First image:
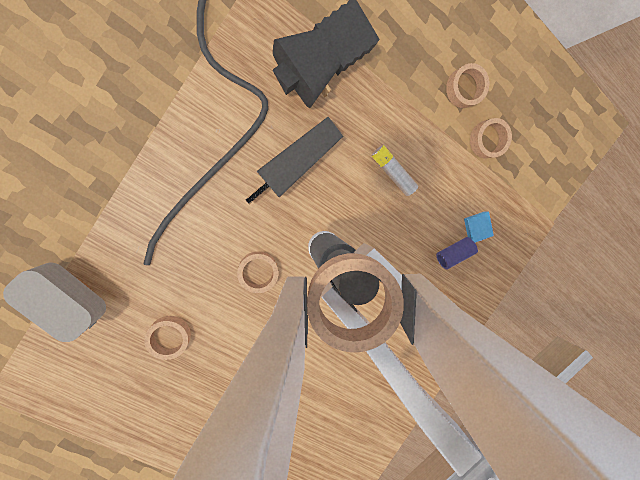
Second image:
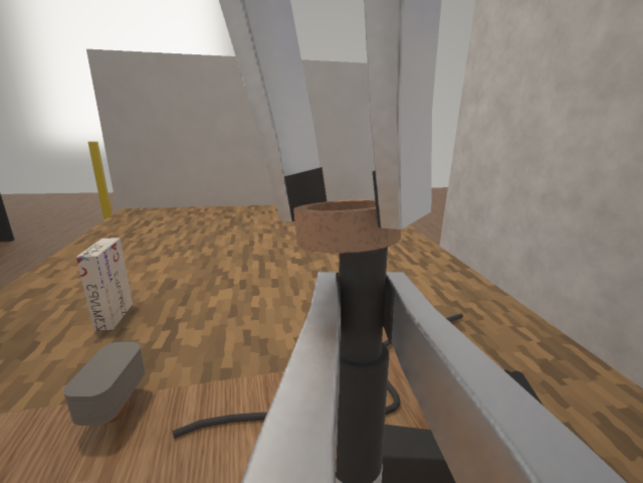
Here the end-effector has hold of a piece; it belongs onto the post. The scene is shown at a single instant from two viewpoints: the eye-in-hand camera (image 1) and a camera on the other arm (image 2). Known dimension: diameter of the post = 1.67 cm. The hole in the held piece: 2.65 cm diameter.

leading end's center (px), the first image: (351, 296)
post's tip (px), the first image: (359, 285)
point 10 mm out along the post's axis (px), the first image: (365, 292)
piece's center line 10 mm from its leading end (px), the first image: (354, 304)
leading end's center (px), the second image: (348, 240)
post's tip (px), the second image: (363, 246)
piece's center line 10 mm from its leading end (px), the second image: (346, 211)
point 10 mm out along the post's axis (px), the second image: (364, 217)
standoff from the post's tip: 2.3 mm
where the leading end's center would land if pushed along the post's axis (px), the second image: (348, 246)
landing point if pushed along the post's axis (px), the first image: (350, 295)
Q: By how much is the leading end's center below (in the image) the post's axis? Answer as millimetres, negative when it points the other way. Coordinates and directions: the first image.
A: 4.0
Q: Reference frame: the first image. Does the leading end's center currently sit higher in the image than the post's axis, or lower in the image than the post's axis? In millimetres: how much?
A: lower, 4.0 mm
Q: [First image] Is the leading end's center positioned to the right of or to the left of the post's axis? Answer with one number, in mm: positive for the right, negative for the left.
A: -3.6
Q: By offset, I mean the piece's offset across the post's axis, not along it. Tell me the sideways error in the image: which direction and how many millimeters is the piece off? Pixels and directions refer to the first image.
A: Left, 3.6 mm
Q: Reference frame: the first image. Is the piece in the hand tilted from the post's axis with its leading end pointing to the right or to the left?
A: right
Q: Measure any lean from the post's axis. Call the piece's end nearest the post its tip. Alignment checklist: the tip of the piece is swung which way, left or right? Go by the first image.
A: right
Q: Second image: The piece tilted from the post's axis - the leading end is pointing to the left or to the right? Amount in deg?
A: right, 5°
